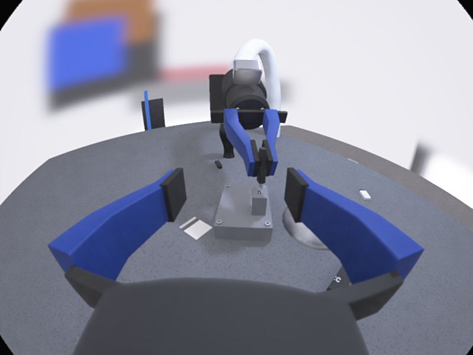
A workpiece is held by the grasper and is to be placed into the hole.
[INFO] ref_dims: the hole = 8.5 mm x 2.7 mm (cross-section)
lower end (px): (260, 187)
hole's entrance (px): (259, 192)
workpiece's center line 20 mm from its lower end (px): (261, 170)
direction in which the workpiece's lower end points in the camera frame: [0.00, 0.88, 0.47]
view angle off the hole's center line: 58 deg
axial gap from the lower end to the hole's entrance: 9 mm
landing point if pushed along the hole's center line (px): (260, 194)

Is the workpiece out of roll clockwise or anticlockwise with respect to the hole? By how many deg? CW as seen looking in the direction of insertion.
Unclear from this view: somewhere between 7 deg anticlockwise and 66 deg anticlockwise. I'd look again from closer, or from another side.

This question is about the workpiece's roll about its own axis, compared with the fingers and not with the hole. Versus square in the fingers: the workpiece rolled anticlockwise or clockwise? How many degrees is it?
Unclear from this view: probably between 13 deg clockwise and 46 deg anticlockwise. I'd look again from closer, or from another side.

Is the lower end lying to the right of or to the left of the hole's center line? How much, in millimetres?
1 mm right

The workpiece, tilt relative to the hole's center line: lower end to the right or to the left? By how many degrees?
0 deg
